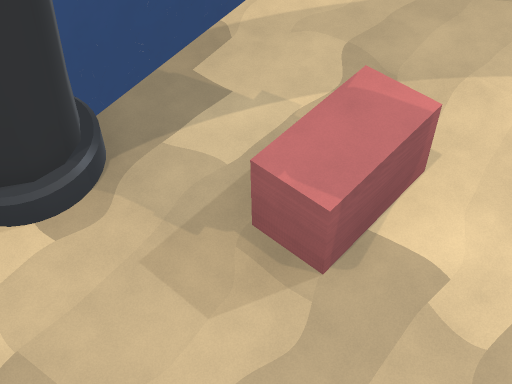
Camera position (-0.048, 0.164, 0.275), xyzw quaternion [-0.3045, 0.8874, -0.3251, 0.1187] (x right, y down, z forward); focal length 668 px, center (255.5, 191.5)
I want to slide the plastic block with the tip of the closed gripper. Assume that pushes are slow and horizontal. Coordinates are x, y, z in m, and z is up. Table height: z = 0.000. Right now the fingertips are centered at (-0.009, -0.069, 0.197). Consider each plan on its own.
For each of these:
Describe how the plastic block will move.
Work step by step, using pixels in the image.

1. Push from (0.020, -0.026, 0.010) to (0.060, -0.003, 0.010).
Center of mass: (345, 165)
Path: (394, 245) to (300, 234)
Looking along the push, its line passes 0.036 m left of the center of mass.
Pushing on the left turns it clockwise.
Answer: It slides, and turns clockwise by about 30° (seen from above).

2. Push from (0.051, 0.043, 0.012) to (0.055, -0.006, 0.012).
Center of mass: (345, 165)
Path: (258, 306) to (313, 234)
Looking along the push, its line passes 0.004 m right of the center of mass.
That leaves almost no lever to turn it.
Answer: It slides along with almost no turn.
